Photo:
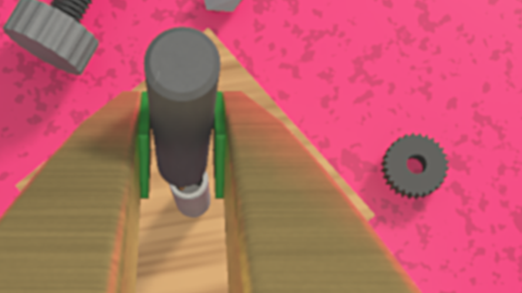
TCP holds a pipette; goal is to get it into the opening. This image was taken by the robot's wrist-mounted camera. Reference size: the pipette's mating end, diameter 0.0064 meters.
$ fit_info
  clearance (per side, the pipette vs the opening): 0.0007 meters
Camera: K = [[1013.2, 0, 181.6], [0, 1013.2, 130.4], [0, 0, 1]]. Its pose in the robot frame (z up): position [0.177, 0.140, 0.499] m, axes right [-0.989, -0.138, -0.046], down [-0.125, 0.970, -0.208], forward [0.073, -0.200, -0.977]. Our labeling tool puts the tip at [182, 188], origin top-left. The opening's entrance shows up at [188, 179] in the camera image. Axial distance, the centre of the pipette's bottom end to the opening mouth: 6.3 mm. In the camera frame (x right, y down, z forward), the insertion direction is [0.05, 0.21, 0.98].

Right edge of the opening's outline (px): [203, 179]
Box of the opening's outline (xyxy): [172, 164, 203, 194]
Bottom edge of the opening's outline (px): [188, 194]
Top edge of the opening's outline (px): [188, 164]
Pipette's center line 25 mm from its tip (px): [182, 170]
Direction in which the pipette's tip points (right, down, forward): [0.00, 0.21, 0.98]
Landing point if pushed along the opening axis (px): [183, 191]
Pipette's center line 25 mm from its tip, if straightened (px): [177, 171]
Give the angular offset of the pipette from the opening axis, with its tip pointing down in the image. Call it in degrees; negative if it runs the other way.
0
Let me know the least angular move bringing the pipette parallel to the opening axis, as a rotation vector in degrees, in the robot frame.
[-1, 3, 0]
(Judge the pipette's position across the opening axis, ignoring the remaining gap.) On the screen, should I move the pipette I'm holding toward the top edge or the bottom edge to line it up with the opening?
top
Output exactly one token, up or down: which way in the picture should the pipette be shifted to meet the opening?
up
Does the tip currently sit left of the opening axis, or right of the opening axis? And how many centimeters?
0.13 cm left
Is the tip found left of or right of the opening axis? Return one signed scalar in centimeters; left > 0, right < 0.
0.13
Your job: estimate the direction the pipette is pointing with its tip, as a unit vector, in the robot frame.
[0.04, 0.01, -1.00]
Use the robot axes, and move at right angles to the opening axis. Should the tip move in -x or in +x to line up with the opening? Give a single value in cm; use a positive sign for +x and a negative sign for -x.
-0.08
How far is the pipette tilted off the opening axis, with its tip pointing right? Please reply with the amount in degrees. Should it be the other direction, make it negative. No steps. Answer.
-3
